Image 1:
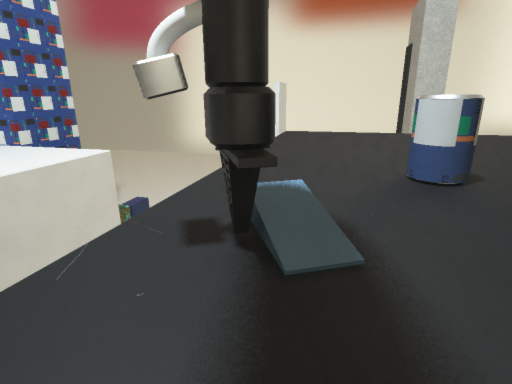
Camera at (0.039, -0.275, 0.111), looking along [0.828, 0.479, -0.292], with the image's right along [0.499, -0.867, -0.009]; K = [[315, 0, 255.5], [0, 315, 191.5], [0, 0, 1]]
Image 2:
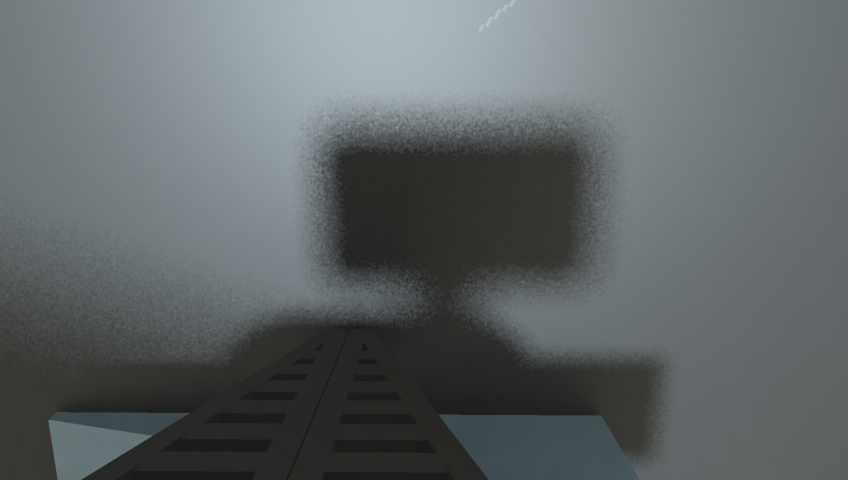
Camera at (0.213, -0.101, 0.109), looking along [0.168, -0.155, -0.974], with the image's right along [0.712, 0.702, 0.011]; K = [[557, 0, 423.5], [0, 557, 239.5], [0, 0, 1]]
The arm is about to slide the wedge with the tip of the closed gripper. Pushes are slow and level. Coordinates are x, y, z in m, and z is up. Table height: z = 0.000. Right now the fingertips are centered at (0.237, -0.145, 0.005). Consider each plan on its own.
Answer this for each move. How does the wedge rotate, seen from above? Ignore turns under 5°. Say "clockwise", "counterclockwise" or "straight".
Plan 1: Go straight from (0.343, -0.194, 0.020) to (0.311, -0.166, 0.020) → counterclockwise
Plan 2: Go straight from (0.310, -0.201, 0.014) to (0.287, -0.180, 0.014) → straight
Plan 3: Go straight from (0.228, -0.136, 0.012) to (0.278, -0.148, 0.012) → clockwise
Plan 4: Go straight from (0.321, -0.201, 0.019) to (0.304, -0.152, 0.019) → counterclockwise
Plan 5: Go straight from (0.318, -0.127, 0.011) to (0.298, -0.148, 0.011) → straight
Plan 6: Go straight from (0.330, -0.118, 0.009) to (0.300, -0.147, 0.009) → straight
